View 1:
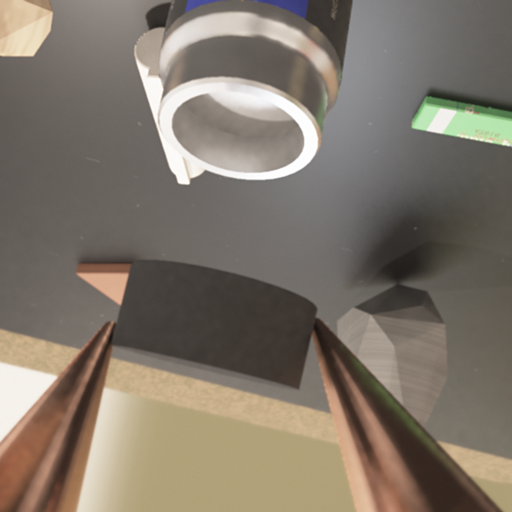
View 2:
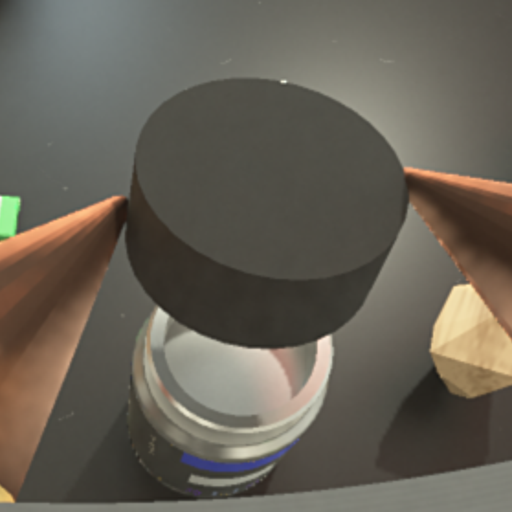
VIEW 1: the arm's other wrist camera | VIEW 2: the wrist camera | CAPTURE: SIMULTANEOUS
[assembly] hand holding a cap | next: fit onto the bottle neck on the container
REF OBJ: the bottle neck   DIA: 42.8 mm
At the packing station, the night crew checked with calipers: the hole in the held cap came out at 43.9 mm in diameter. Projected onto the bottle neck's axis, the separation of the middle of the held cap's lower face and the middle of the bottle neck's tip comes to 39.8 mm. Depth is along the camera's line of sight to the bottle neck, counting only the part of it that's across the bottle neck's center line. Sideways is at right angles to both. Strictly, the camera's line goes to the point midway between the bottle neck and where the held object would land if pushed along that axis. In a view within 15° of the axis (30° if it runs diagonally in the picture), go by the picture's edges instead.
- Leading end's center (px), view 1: (223, 288)
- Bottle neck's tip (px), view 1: (237, 136)
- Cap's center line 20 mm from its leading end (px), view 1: (205, 366)
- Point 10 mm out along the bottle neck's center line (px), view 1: (231, 170)
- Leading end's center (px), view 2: (252, 242)
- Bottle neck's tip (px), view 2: (241, 342)
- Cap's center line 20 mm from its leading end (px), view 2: (274, 168)
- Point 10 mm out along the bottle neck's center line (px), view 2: (248, 326)
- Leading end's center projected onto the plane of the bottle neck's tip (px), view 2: (225, 322)
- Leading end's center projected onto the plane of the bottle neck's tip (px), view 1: (249, 149)
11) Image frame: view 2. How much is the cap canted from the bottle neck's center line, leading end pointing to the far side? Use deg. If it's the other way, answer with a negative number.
-12
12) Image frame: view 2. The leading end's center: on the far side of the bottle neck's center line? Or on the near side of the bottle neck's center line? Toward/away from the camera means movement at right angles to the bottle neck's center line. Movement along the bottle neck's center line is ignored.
Far side
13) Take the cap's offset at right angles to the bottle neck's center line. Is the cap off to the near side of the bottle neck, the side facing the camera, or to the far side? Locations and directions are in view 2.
far
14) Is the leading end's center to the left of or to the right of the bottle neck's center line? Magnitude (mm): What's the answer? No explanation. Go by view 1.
Right, 3.6 mm
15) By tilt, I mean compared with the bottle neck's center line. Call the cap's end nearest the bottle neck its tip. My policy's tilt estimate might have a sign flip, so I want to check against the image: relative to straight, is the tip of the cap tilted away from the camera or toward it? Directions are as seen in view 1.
The tip is tilted toward the camera.
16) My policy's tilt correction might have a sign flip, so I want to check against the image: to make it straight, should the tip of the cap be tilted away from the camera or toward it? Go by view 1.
The tip should be tilted away from the camera.
